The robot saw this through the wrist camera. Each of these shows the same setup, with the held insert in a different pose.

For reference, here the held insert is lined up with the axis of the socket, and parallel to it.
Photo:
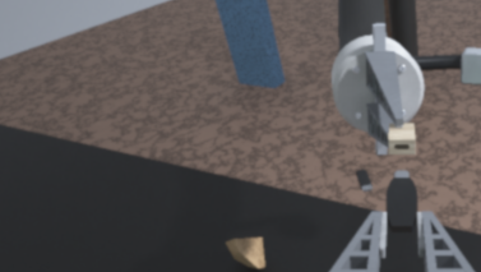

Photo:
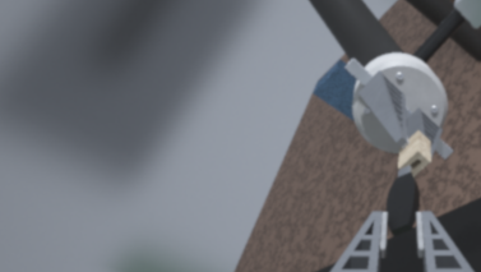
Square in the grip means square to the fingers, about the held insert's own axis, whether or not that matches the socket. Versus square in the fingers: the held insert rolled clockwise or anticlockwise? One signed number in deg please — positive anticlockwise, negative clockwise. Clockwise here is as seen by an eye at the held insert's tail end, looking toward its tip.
28
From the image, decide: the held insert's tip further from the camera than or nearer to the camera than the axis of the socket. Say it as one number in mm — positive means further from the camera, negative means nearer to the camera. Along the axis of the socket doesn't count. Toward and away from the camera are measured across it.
-3.8
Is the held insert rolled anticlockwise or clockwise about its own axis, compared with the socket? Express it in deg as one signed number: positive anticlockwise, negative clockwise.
-18
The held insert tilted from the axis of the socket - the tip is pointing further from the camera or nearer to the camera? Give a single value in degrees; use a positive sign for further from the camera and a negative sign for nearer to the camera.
0

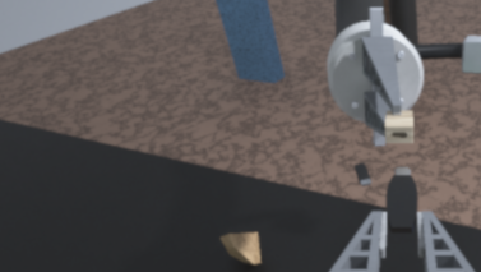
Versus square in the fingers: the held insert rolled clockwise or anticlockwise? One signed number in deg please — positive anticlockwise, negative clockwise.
0
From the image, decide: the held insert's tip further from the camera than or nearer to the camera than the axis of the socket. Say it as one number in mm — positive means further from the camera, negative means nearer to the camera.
8.9
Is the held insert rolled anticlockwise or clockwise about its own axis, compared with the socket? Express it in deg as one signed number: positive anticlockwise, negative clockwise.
0
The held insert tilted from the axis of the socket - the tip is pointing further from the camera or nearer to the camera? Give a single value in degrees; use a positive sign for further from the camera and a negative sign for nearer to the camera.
-2
